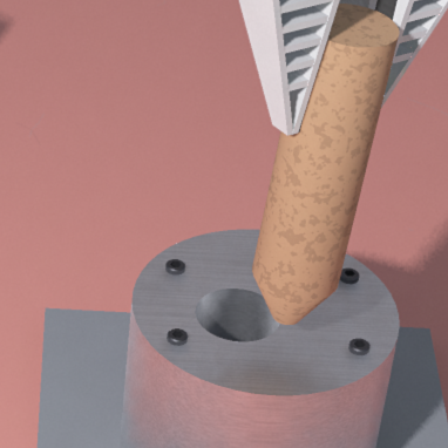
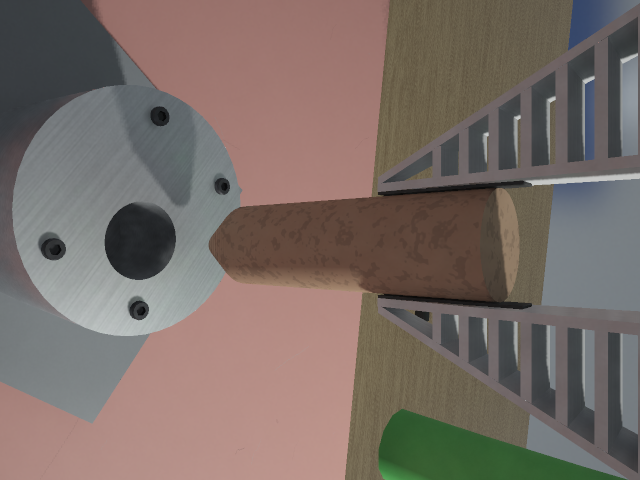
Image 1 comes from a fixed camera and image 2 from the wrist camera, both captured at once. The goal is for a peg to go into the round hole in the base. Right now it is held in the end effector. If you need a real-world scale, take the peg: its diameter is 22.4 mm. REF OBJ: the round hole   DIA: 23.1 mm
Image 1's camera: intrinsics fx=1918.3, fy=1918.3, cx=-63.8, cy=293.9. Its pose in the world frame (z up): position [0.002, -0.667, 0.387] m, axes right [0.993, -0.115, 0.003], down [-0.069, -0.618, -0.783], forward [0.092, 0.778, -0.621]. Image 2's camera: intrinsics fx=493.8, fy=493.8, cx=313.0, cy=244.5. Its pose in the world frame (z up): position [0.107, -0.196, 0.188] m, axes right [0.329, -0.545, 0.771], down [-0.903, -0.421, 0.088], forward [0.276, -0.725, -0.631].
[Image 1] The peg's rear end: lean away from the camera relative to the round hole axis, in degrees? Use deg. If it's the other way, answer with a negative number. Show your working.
Leading end at (285, 317)
50 mm back along its center line: (322, 154)
If it were straight, that would be at (309, 159)
The difference has a component of 7.3 px further from the camera
At about 2.25 px/mm, that's 7.3 / 2.25 = 3.2 mm
Its rear end leans asin(3.2 / 50) = 4° that way, so its leading end points nearer to the camera
Final answer: 4
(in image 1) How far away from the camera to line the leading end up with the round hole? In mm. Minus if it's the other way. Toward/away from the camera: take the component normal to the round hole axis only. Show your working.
Image 1: leading end at (285, 317), round hole at (237, 314)
Image 2: leading end at (217, 245), round hole at (142, 240)
Let g be the gap along the axis, d the offset away from image 1's camera, and s the offset to the right in image 1
s ≈ 12.6 mm
In image 1 it looks 1.0 mm out along the axis: 0.78 g + 0.62 d - 0.01 s = 1.0
In image 2 it looks 21.7 mm out along the axis: 0.53 g - 0.68 d + 0.51 s = 21.7
Solving: g = 11.9 mm, d = -13.2 mm
Final answer: 13.2
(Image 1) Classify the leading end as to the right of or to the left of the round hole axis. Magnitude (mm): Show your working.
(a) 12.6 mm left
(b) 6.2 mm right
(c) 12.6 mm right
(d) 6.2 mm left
Leading end at (285, 317), round hole at (237, 314)
Gap along the axis ≈ 11.9 mm
Pushed straight in, it lands at (280, 351)
Its miss has a component of 47.4 px to the right
Scale that way ≈ 3.76 px/mm
Offset = 47.4 / 3.76 = 12.6 mm
Final answer: c
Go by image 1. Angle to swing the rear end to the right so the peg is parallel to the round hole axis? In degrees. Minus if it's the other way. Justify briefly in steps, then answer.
Leading end at (285, 317)
50 mm back along its center line: (322, 154)
If it were straight, that would be at (309, 159)
The difference has a component of 12.4 px to the right
At about 4.12 px/mm, that's 12.4 / 4.12 = 3.0 mm
Its rear end leans asin(3.0 / 50) = 3° that way, so its leading end points to the left
Final answer: -3
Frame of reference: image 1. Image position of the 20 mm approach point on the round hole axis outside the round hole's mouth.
(245, 256)
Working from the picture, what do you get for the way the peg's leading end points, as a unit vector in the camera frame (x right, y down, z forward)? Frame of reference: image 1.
[-0.08, 0.81, 0.58]
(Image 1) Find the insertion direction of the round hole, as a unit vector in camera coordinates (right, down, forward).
[0.00, 0.78, 0.62]
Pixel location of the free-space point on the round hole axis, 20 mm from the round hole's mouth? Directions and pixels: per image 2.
(183, 247)
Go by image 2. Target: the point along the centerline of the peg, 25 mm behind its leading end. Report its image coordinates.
(276, 245)
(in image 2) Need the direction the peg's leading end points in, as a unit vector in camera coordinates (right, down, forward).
[-0.77, 0.00, 0.64]
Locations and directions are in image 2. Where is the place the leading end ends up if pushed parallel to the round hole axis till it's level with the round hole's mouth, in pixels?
(193, 241)
